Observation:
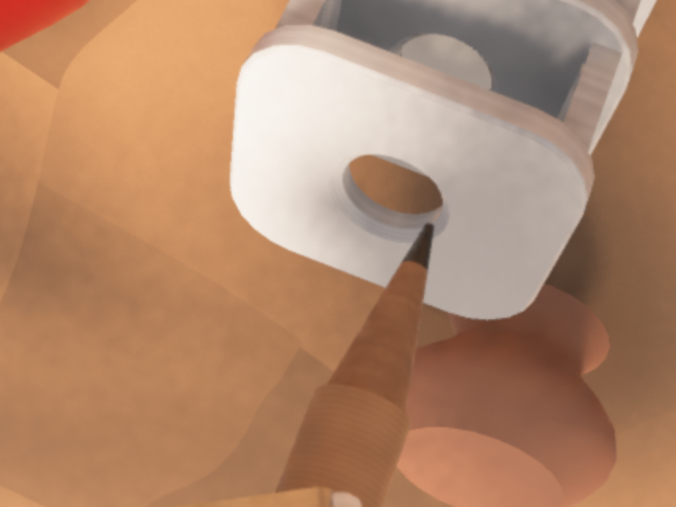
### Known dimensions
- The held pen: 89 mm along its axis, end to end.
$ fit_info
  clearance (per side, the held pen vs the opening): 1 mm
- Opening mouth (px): (388, 200)
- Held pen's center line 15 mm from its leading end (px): (375, 371)
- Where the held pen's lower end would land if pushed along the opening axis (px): (460, 152)

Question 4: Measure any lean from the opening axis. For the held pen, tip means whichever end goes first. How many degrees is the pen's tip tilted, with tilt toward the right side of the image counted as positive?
-2°

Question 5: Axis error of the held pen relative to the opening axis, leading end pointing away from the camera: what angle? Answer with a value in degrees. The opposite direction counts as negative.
-5

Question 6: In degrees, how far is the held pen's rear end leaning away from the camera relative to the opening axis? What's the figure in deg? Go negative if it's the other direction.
5

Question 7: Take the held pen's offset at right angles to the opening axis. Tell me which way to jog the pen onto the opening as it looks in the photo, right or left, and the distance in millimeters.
Left, 5 millimeters

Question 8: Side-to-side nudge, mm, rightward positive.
-5 mm

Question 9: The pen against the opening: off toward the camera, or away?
toward the camera

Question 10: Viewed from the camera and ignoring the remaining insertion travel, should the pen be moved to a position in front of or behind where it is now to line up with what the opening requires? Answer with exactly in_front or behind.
behind
